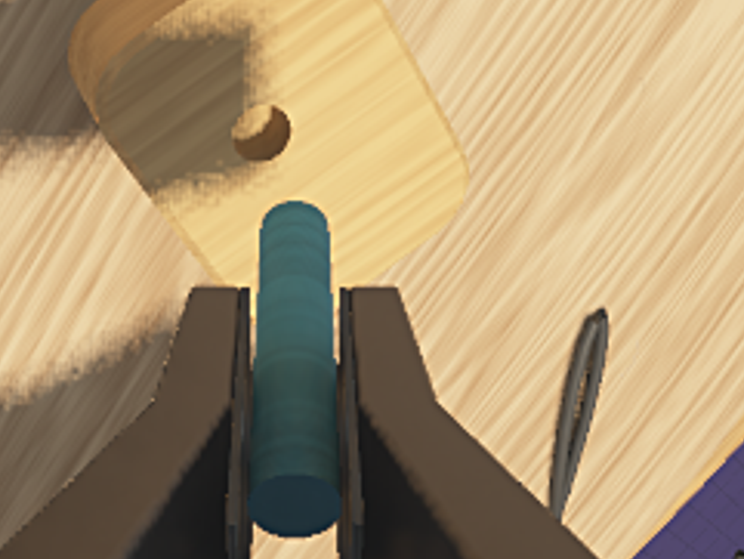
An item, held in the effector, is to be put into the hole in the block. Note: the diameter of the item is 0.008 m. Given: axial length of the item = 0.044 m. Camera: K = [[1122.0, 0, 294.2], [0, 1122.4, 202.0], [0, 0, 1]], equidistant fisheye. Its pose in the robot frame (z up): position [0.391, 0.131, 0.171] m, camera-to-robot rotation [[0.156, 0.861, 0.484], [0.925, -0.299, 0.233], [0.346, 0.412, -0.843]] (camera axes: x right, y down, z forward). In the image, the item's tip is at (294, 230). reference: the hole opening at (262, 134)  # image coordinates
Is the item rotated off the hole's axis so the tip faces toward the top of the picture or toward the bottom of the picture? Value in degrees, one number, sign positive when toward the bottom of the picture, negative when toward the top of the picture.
-5

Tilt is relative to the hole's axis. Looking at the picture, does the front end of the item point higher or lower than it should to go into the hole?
higher

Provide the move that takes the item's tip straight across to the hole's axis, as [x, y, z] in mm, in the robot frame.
[5.3, 7.9, 0.0]

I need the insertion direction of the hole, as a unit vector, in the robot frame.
[0.00, 0.00, -1.00]

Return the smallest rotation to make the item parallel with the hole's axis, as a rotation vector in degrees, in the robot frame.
[-21, -1, 0]

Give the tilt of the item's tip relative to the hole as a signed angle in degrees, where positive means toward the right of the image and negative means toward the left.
+20°

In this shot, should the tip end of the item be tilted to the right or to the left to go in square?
It should be tilted to the left.

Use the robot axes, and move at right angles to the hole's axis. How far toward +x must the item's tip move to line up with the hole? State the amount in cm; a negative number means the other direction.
0.53

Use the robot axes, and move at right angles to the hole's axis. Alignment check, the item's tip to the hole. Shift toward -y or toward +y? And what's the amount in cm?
+y, 0.79 cm

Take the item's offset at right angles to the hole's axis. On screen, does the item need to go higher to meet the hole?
No

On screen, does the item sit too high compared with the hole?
Yes

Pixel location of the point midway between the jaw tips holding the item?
(294, 383)

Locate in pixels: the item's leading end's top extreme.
(294, 200)

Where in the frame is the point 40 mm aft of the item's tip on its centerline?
(294, 474)

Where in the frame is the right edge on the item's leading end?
(329, 231)

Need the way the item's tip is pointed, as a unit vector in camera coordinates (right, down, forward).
[0.00, -0.51, 0.86]

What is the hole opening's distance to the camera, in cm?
16.6 cm

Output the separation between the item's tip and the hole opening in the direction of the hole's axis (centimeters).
3.76 cm

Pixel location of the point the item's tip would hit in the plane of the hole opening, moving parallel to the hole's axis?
(204, 117)

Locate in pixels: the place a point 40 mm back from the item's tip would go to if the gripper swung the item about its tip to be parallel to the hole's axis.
(453, 427)

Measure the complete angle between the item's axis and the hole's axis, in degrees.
21 deg
